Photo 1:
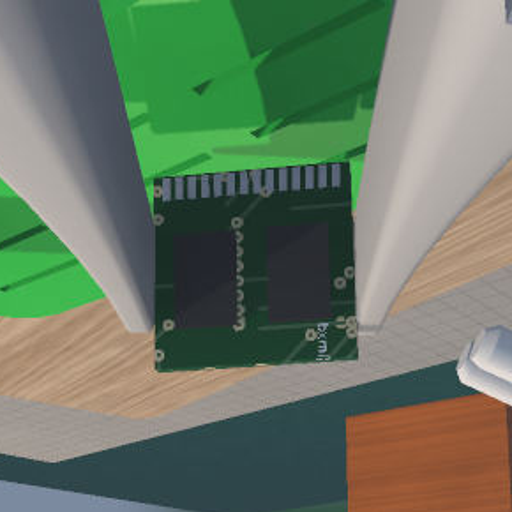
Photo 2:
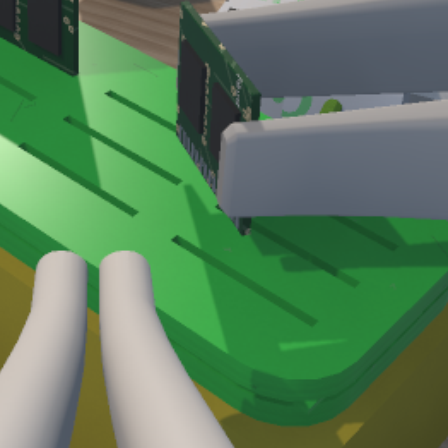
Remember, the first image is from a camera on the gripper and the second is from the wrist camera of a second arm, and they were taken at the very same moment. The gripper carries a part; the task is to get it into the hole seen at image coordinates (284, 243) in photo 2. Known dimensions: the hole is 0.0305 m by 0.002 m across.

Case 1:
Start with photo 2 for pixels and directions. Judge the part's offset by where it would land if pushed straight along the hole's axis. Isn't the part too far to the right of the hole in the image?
No
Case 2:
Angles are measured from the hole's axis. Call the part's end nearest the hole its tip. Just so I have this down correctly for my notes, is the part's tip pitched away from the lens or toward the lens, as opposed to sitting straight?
Away
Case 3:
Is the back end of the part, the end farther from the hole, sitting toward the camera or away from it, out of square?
Toward the camera
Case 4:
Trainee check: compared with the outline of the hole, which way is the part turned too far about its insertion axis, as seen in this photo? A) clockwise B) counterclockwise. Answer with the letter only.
A
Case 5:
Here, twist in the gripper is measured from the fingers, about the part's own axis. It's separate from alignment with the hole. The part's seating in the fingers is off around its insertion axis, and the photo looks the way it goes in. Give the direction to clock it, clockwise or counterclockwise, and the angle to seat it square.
clockwise, 10.4°
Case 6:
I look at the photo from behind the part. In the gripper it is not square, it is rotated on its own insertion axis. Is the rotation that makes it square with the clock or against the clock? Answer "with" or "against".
with
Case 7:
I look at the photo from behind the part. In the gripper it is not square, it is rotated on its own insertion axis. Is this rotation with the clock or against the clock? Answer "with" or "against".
against
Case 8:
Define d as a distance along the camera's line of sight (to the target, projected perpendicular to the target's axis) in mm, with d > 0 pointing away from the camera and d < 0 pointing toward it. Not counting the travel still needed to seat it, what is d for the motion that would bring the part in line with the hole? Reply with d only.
-8.2
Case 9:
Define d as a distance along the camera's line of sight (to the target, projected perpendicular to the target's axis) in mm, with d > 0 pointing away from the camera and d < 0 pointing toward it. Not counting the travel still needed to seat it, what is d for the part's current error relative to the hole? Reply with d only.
8.2
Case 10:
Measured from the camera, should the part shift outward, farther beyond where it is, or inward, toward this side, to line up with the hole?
Inward
